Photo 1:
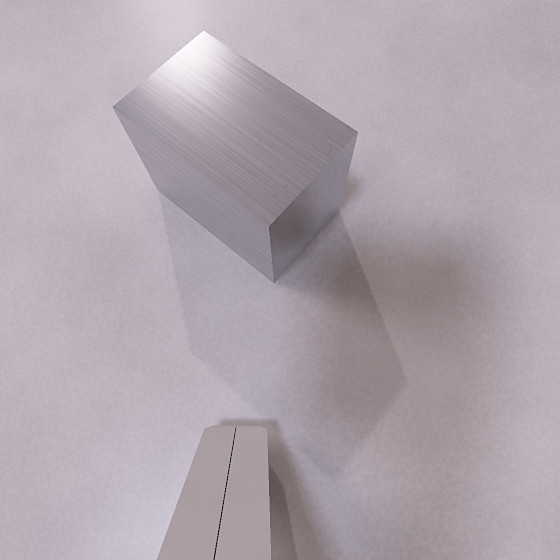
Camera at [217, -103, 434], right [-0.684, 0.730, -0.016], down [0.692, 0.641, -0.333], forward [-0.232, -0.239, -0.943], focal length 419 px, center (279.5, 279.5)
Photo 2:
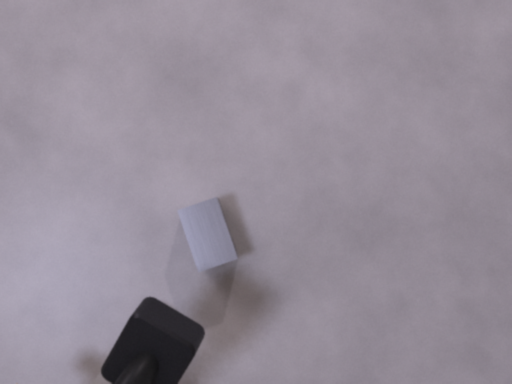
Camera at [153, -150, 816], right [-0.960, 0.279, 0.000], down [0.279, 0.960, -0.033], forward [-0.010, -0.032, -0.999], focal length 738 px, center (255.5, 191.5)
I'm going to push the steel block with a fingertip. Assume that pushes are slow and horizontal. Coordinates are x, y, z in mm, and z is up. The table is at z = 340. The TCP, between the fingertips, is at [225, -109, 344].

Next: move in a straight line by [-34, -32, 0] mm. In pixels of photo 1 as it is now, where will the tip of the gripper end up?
[245, 226]

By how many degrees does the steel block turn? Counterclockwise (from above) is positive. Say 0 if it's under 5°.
20
